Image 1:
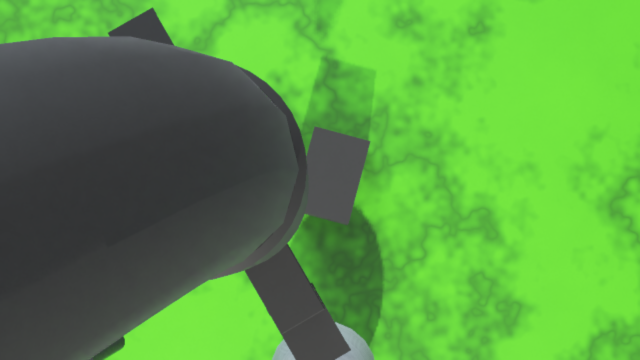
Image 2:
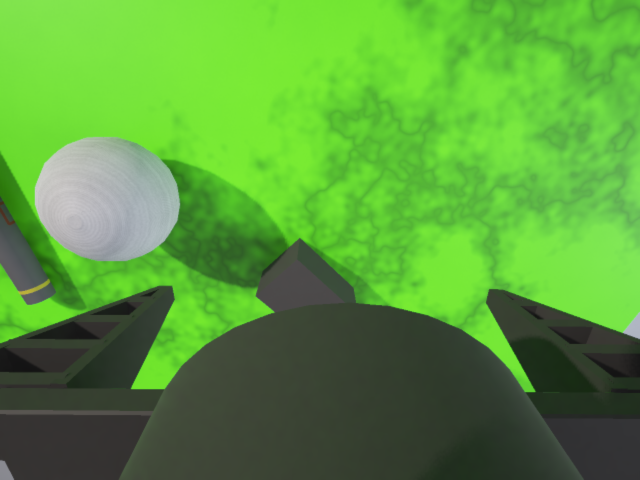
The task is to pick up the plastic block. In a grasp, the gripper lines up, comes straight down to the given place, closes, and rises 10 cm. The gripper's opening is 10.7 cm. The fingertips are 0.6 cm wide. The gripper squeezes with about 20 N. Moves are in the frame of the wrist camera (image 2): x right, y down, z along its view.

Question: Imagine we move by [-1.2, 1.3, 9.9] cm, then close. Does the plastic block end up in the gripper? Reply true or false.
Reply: true

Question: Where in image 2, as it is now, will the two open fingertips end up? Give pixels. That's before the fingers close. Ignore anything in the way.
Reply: [220, 290] and [392, 291]

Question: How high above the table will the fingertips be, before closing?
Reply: 0.8 cm
